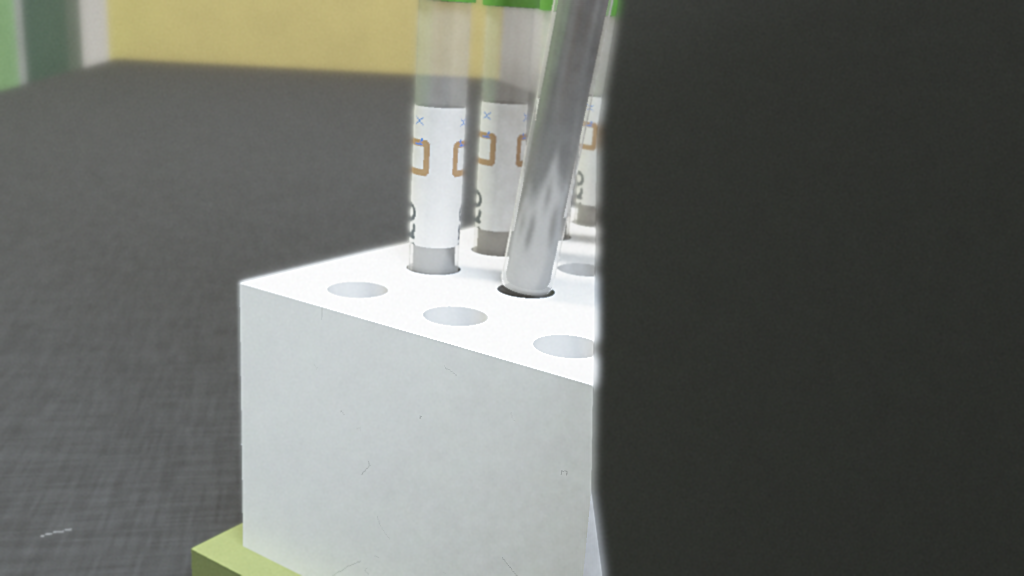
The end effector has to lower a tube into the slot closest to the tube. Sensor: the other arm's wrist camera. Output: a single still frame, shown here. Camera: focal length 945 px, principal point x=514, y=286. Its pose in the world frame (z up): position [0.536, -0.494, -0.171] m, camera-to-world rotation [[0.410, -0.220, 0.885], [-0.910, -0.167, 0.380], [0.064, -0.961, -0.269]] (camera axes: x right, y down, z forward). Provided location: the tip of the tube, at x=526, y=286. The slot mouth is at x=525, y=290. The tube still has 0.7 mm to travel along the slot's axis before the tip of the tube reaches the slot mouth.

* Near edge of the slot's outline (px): x=525, y=298
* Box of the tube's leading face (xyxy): [502, 278, 549, 295]
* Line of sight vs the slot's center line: 74°
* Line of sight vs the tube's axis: 71°
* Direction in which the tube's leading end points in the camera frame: [-0.18, 0.93, 0.32]
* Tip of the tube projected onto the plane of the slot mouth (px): x=525, y=290
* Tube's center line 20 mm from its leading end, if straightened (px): x=534, y=176
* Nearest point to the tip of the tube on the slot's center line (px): x=526, y=286
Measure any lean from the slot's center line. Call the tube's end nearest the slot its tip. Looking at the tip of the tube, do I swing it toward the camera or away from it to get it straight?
Toward
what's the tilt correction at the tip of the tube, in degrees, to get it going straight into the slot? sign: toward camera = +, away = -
+3°
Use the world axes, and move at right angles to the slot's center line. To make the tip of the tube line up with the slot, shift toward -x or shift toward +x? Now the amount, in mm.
0.0 mm
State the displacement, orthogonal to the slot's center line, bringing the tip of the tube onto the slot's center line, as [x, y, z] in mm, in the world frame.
[0.0, 0.0, 0.0]
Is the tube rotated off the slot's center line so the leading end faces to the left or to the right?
Left
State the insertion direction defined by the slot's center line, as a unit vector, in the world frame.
[0.00, 0.00, -1.00]
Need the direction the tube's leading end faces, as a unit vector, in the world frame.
[0.01, 0.13, -0.99]
